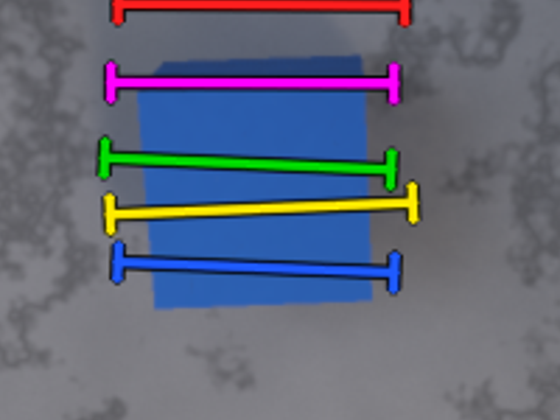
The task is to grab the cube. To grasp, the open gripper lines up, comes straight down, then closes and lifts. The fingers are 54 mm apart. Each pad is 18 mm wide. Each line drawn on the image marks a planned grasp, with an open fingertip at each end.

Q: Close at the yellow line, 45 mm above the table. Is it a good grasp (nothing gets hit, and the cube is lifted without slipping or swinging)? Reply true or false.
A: false
